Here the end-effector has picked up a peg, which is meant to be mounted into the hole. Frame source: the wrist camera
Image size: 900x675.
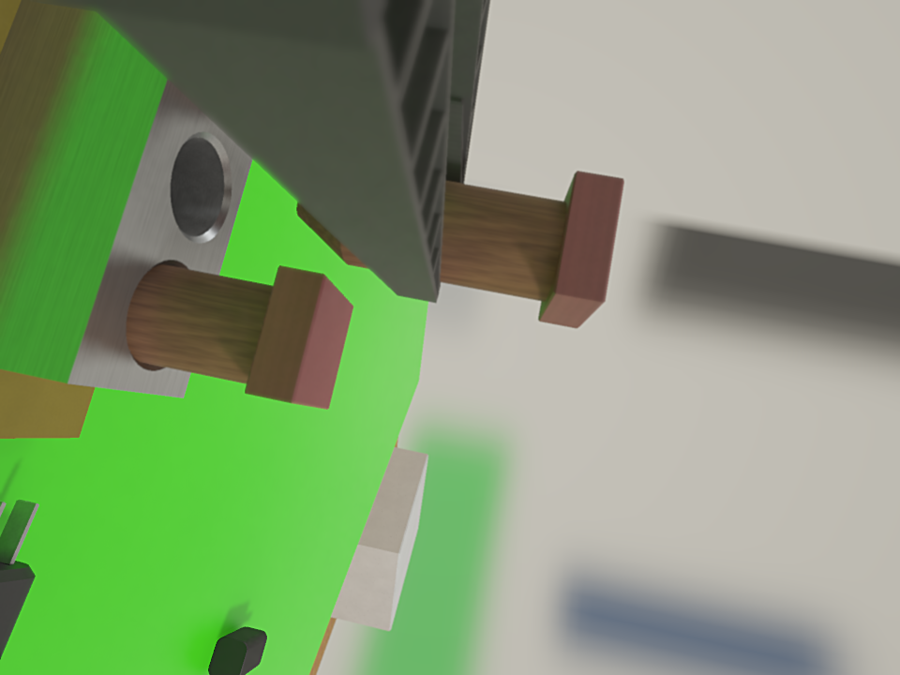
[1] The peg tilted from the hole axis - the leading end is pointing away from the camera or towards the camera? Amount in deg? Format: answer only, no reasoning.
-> 0 degrees
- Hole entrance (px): (204, 189)
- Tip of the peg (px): (300, 206)
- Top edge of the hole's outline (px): (208, 139)
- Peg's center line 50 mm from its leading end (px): (487, 240)
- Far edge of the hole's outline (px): (228, 193)
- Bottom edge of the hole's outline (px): (199, 237)
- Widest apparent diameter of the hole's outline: 99 px
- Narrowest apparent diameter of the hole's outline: 55 px
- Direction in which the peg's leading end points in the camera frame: [-0.98, -0.19, 0.07]
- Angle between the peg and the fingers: 90 degrees
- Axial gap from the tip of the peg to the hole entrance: 26.9 mm
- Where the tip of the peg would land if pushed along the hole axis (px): (204, 189)
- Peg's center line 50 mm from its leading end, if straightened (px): (487, 240)
